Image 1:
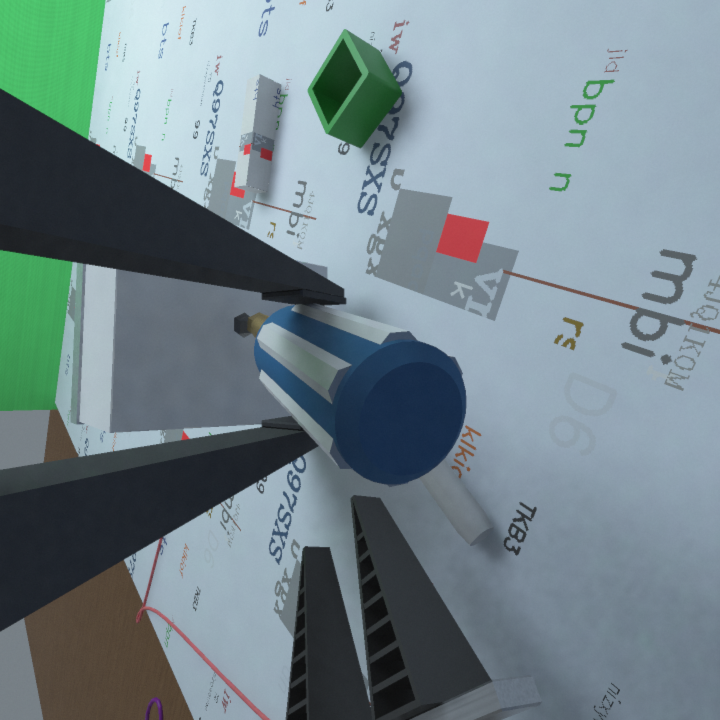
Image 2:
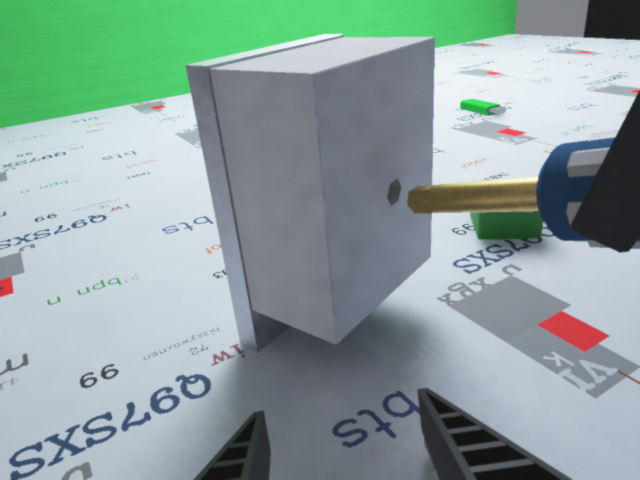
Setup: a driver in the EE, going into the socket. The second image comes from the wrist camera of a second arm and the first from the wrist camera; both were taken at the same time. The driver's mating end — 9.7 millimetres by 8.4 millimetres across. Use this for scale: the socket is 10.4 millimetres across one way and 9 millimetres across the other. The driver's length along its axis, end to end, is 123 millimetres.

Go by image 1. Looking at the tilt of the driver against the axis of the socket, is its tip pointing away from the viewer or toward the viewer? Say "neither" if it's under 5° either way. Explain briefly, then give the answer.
Tip at (258, 324)
50 mm back along its center line: (293, 346)
If it were straight, that would be at (339, 315)
The difference has a component of 42.4 px toward the viewer
At about 2.59 px/mm, that's 42.4 / 2.59 = 16.4 mm
Its back end leans asin(16.4 / 50) = 19° that way, so its tip points away from the viewer
Final answer: Away
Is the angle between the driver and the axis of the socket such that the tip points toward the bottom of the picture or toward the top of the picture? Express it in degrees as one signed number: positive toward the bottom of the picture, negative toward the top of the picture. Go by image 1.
-9
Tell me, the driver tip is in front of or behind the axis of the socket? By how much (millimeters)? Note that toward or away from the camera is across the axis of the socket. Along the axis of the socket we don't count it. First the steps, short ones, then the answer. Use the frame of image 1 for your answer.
Image 1: tip at (258, 324), socket at (244, 325)
Image 2: tip at (414, 200), socket at (394, 192)
Let g be the gap along the axis, d the offset away from image 1's camera, and s the offset downward in image 1
s ≈ 0.2 mm
In image 1 it looks 5.3 mm out along the axis: 0.49 g + 0.87 d = 5.3
In image 2 it looks 7.6 mm out along the axis: 0.88 g + 0.28 d - 0.39 s = 7.6
Solving: g = 8.3 mm, d = 1.4 mm
Final answer: Behind, 1.4 mm
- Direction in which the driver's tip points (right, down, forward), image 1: [-0.40, -0.20, 0.90]
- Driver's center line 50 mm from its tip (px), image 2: (548, 193)
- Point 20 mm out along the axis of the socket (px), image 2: (445, 202)
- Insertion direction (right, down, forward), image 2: [-0.79, -0.23, 0.57]
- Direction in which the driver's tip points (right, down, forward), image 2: [-0.59, -0.04, 0.81]
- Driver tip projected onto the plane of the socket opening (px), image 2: (394, 196)
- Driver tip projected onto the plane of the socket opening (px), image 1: (247, 325)
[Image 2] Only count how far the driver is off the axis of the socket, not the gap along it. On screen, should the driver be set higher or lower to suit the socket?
higher
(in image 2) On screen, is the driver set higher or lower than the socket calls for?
lower
